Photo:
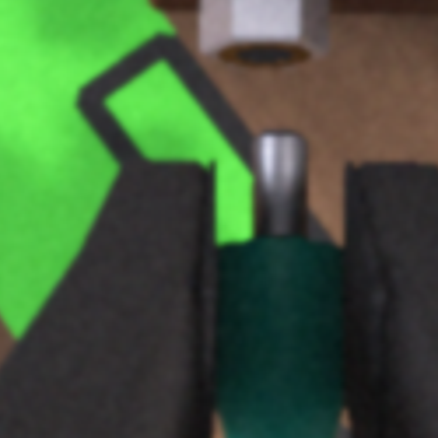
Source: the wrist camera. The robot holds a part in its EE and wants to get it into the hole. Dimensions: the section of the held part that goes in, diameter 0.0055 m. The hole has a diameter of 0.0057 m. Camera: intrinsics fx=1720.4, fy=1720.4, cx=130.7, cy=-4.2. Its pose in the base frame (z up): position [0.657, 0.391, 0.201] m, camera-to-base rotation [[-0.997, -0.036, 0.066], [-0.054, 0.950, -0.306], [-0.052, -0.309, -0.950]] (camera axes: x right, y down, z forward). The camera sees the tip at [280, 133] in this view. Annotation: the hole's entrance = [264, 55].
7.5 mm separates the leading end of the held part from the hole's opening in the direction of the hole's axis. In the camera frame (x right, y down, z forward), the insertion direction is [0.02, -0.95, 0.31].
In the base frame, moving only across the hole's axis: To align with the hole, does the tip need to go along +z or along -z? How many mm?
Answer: +z, 1 mm
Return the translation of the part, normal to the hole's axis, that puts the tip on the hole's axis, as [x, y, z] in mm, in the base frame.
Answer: [1.5, 0.0, 1.1]
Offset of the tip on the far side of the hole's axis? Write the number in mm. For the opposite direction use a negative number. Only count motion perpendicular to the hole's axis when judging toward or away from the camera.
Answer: 1
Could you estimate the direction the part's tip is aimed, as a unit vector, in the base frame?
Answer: [0.03, -1.00, 0.04]
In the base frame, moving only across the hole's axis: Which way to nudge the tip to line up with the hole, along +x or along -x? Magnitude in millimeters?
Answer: +x, 2 mm
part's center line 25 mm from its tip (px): [279, 398]
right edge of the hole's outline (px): [293, 55]
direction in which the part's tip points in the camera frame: [0.03, -0.96, 0.27]
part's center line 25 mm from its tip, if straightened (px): [280, 397]
